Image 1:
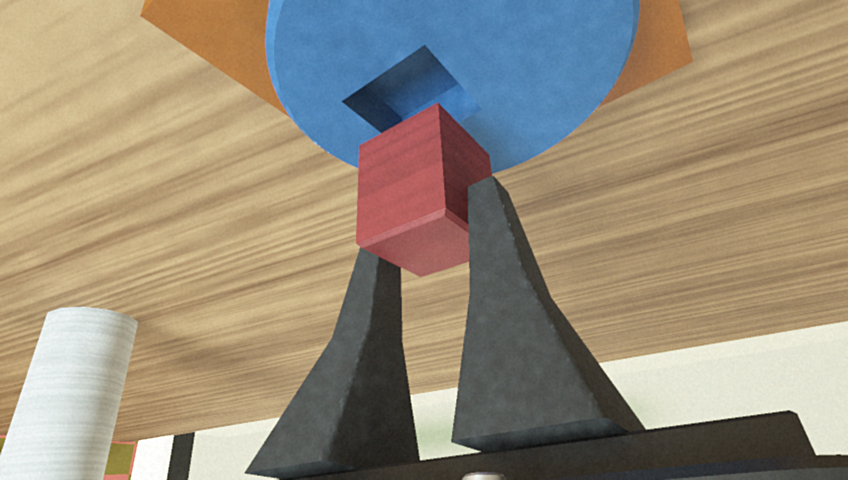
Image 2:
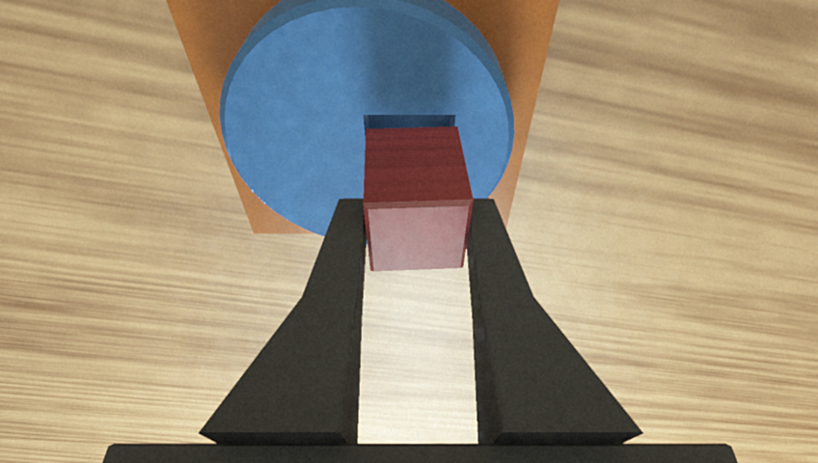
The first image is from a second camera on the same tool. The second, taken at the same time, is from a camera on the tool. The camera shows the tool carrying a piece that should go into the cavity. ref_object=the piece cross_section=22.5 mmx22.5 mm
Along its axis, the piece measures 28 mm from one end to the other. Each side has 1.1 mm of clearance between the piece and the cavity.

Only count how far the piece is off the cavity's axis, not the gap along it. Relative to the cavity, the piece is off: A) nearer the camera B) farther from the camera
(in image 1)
B
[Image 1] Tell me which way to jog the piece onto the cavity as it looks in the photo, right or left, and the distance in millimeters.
Left, 2 millimeters
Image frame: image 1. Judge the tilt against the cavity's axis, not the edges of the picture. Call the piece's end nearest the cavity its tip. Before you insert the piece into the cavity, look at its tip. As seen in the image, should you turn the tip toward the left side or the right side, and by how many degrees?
The left side, 3 degrees
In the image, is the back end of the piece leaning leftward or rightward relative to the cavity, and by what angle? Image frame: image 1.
Leftward, 3°
